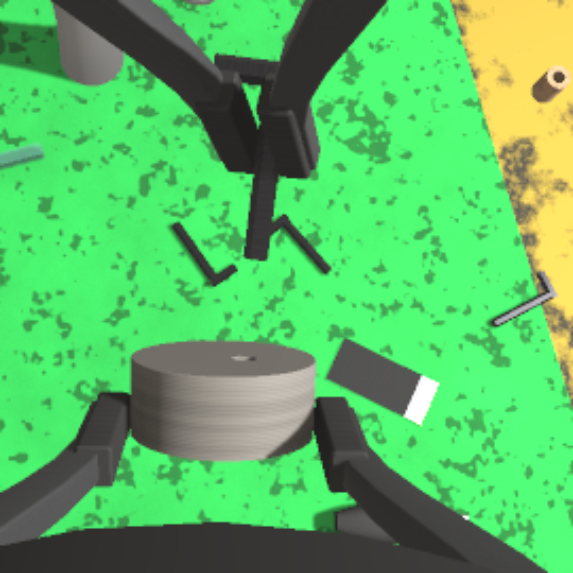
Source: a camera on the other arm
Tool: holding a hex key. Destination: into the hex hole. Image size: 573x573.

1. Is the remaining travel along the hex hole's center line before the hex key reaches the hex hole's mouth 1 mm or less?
no
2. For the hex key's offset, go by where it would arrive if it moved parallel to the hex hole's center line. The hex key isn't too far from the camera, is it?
Yes, it is.
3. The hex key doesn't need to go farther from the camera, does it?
No, it doesn't.
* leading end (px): (255, 259)
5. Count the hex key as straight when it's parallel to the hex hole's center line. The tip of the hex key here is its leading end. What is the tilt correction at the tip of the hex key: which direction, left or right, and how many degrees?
Right, 6°
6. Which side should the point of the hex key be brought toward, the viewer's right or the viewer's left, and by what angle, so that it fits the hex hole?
The viewer's right, 6°
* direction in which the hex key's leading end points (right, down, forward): [-0.12, 0.98, 0.15]
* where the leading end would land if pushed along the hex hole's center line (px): (252, 353)
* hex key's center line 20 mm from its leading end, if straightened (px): (257, 161)
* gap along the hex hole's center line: 20.1 mm
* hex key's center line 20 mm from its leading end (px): (267, 162)
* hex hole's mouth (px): (245, 358)
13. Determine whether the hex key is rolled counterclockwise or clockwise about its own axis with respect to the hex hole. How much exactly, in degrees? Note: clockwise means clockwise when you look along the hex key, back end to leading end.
Can't tell exactly from this view: probably between 12 deg clockwise and 29 deg counterclockwise. A closer look or another angle would help.
